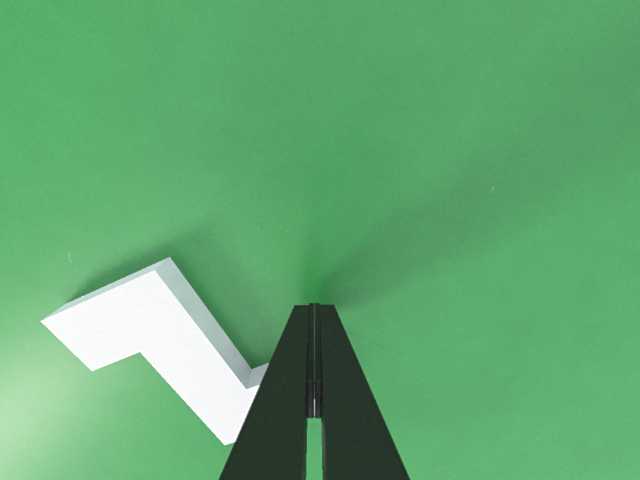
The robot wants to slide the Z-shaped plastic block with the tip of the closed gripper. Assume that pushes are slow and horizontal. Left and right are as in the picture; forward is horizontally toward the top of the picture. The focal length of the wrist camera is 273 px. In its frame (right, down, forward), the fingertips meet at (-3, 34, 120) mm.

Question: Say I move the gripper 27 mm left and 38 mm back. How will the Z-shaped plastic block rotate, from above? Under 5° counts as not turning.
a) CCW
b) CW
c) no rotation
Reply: b

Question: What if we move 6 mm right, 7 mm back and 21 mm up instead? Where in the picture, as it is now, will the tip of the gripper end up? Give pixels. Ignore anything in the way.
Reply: (331, 367)

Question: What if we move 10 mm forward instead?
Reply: (314, 299)
